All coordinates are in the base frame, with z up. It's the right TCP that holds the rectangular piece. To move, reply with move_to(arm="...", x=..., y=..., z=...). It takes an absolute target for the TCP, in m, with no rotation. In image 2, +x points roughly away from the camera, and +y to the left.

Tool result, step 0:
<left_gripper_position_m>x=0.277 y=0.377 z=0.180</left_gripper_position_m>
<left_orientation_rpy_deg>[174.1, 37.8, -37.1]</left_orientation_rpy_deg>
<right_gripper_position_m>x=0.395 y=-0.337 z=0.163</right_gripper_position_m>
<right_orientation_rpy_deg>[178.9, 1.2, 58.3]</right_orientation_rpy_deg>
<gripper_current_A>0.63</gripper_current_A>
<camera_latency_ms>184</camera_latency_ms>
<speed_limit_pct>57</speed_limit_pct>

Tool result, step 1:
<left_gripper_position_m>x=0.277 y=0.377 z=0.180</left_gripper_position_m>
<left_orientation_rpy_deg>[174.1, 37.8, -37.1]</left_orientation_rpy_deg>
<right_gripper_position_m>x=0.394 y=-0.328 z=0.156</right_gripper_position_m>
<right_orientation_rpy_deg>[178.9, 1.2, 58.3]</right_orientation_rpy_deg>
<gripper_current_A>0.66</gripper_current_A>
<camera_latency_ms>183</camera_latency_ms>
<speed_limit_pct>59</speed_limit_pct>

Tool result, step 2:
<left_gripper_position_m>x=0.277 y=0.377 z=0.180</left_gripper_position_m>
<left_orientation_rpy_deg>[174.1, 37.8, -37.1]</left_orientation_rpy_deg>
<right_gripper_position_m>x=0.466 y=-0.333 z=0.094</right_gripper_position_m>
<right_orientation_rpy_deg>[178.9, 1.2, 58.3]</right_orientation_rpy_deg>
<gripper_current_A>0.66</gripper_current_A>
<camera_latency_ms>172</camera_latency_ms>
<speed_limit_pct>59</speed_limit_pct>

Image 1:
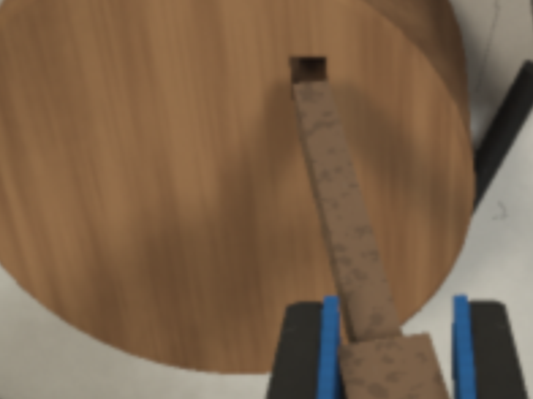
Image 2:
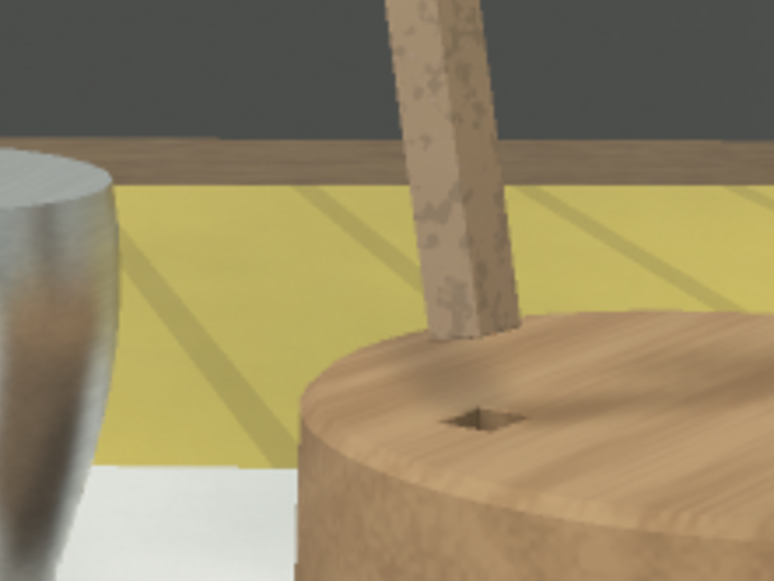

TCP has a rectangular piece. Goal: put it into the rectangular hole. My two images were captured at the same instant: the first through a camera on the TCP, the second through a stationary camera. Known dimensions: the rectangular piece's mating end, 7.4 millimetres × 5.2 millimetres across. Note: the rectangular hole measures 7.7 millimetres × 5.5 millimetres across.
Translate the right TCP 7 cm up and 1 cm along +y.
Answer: move_to(arm="right", x=0.466, y=-0.323, z=0.164)
